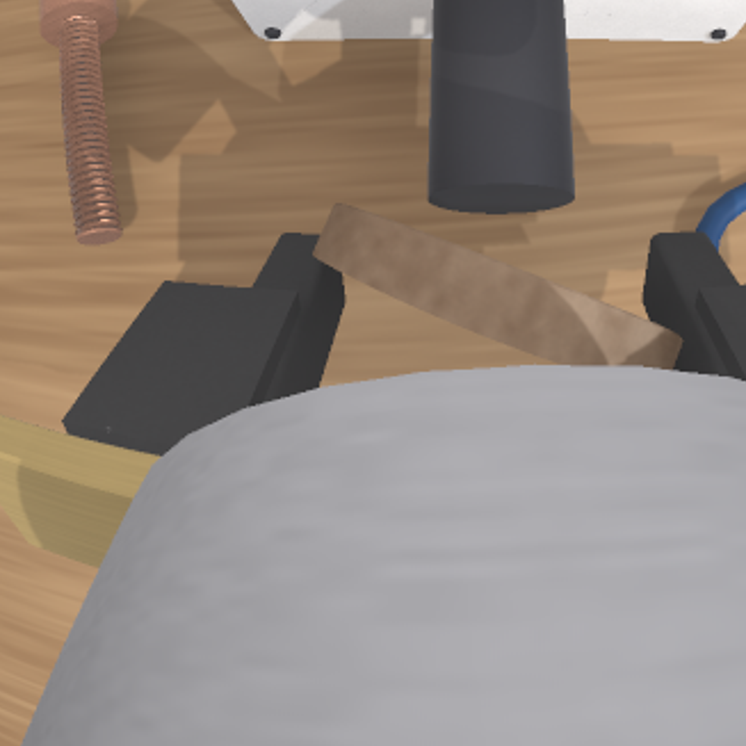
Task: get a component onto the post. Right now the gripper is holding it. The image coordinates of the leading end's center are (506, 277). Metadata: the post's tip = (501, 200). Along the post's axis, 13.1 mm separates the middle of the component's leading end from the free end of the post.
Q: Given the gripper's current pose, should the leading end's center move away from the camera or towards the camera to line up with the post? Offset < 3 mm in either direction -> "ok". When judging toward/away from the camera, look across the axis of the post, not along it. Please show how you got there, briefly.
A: Leading end at (506, 277), post at (501, 200)
Gap along the axis ≈ 13.1 mm
Pushed straight on, it lands at (505, 192)
Its miss has a component of 7.6 px towards the camera
Scale that way ≈ 1.31 px/mm
Offset = 7.6 / 1.31 = 5.8 mm
Final answer: away
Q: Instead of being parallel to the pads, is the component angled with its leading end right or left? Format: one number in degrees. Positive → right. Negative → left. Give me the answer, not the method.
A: 22
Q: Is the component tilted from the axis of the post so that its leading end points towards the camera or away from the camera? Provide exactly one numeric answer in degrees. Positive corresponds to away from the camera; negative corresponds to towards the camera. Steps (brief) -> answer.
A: If it were straight, the component would be seen about 85° from end-on
It's seen about 87° from end-on
Its tail end leans 87 - 85 = 2° away from the camera, so its leading end points towards the camera
Final answer: -2
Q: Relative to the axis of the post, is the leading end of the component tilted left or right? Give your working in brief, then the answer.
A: Leading end at (506, 277)
10 mm back along its center line: (481, 338)
If it were straight, that would be at (506, 343)
The difference has a component of 25.4 px left
At about 6.73 px/mm, that's 25.4 / 6.73 = 3.8 mm
Its tail end leans asin(3.8 / 10) = 22° that way, so its leading end points right
Final answer: right
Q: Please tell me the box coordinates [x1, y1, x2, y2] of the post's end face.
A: [427, 183, 574, 213]
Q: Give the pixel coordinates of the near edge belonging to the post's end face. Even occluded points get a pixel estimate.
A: (500, 183)
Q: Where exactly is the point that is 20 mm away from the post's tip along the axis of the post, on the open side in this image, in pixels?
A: (502, 322)
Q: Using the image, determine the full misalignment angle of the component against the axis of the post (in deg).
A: 22°
